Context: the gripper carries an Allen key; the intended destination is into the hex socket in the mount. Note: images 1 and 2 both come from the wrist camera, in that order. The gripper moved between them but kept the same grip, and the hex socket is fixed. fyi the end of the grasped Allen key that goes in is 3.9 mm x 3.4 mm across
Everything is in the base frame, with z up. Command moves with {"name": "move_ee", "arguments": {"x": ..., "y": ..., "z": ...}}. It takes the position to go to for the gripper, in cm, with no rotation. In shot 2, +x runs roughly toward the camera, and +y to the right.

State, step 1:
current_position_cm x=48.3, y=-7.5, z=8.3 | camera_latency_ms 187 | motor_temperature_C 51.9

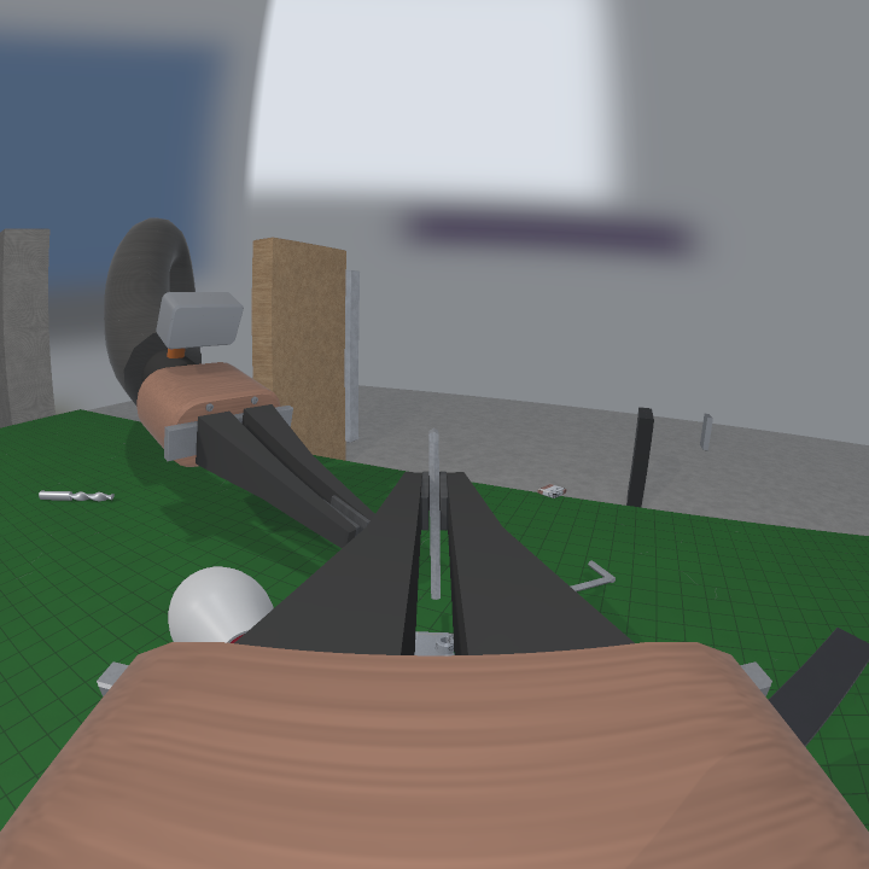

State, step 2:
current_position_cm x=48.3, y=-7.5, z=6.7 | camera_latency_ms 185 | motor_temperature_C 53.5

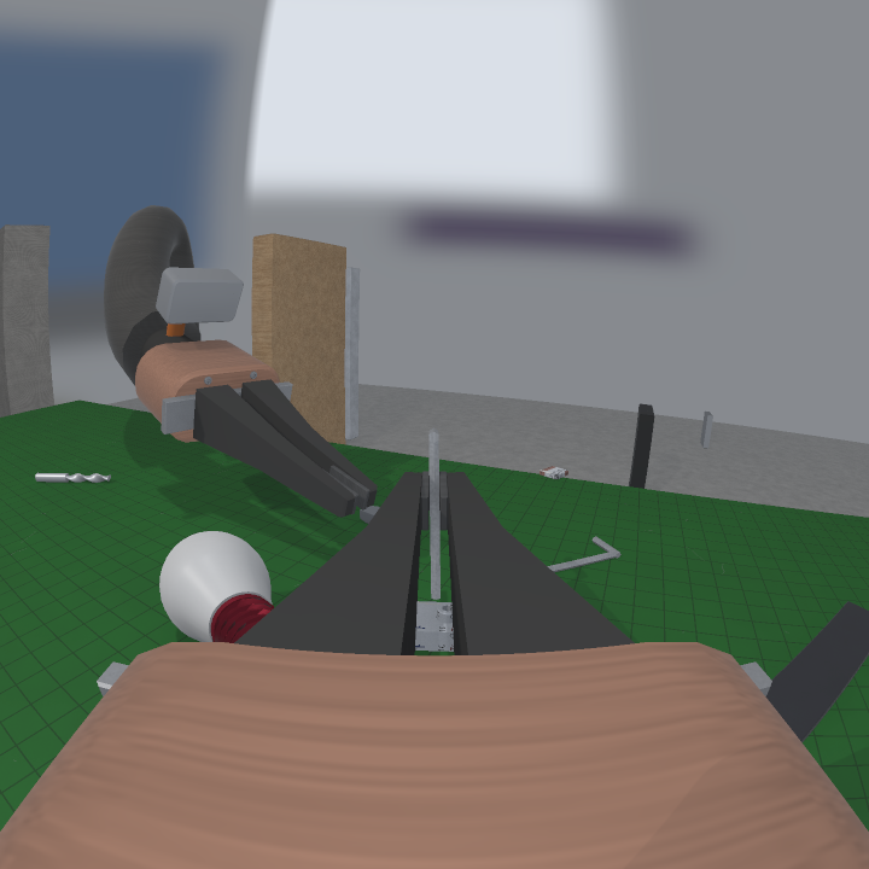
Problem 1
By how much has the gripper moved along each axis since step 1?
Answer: x=0.0, y=0.0, z=-1.6
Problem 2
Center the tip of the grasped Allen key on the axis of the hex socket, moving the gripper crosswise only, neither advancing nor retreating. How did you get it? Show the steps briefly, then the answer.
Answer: Now at x=48.3, y=-7.5, z=6.7
Move by x=-1.1, y=0.5, z=0.0
x: 48.3 - 1.1 = 47.2
y: -7.5 + 0.5 = -7.0
z: 6.7 + 0.0 = 6.7
So: {"name": "move_ee", "arguments": {"x": 47.2, "y": -7.0, "z": 6.7}}
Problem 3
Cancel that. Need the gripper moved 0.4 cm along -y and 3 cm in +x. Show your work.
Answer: Now at x=48.3, y=-7.5, z=6.7
Move by x=3.0, y=-0.4, z=0.0
x: 48.3 + 3.0 = 51.3
y: -7.5 - 0.4 = -7.9
z: 6.7 + 0.0 = 6.7
So: {"name": "move_ee", "arguments": {"x": 51.3, "y": -7.9, "z": 6.7}}
